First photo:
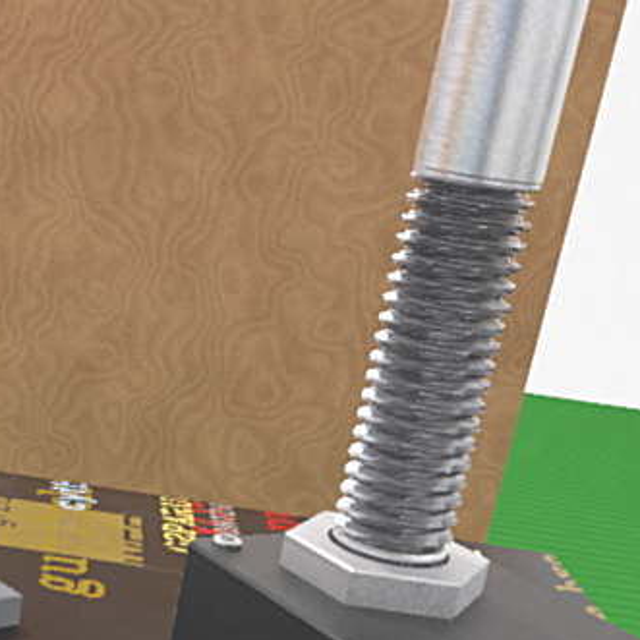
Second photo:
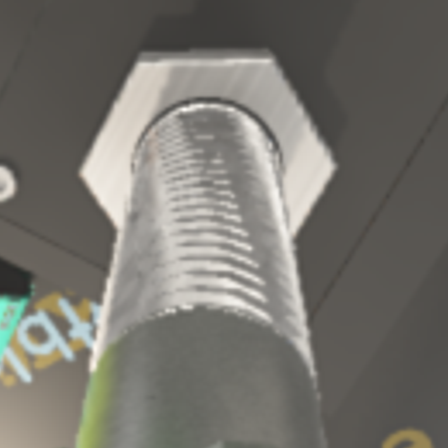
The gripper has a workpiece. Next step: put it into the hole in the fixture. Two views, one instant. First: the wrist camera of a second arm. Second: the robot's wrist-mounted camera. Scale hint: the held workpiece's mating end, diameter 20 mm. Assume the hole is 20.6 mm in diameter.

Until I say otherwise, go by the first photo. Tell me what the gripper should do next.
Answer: It's lined up and straight, so slide it straight in.
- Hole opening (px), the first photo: (388, 545)
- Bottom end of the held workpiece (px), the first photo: (388, 544)
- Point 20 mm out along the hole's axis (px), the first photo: (415, 432)
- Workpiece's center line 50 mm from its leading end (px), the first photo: (459, 247)
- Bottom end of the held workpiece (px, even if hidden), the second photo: (207, 171)
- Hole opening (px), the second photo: (207, 171)
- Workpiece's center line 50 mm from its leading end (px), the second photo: (203, 347)
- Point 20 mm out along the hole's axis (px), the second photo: (206, 226)
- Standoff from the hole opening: 0.2 mm
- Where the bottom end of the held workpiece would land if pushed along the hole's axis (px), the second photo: (207, 171)
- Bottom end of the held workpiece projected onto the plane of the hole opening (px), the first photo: (388, 545)
